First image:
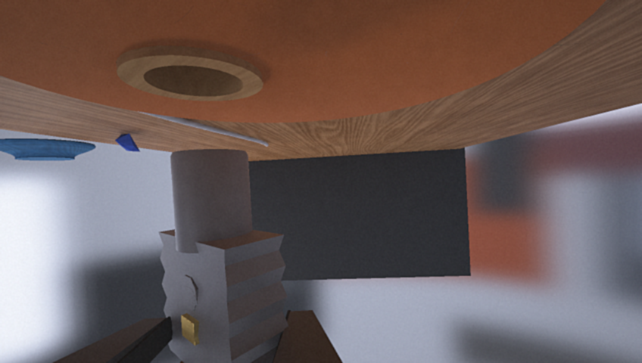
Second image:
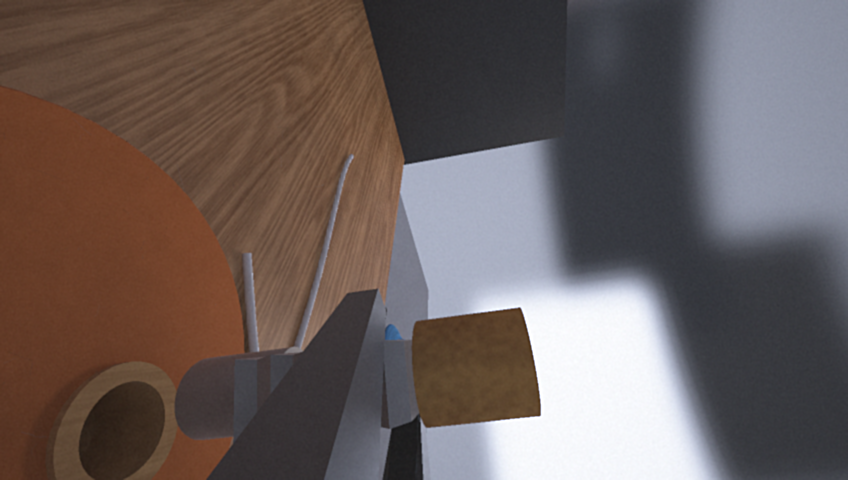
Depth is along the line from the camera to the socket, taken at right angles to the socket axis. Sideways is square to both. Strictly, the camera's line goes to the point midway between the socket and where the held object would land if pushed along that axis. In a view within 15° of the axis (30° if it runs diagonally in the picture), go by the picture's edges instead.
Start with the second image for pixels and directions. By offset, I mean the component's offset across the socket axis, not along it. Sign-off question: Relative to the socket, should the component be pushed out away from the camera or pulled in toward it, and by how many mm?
In toward the camera, 4.7 mm

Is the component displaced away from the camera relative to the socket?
Yes

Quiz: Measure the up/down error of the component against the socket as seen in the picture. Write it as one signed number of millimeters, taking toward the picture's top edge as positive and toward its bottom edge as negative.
+5.8 mm
